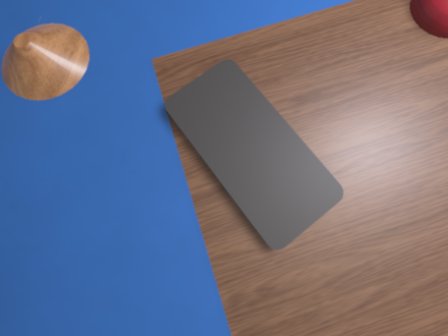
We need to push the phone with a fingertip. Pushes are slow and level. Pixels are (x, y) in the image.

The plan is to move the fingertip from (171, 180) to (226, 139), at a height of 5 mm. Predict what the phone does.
It slides, and turns clockwise by about 15° (seen from above).
